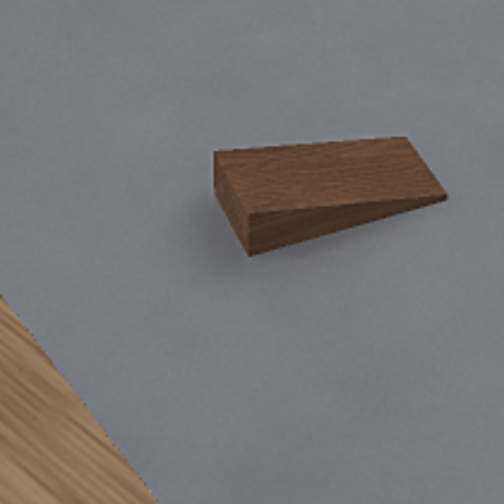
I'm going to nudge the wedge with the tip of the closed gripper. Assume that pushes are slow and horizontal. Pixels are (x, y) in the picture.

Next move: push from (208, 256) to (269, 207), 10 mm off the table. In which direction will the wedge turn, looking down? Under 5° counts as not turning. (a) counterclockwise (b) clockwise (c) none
c
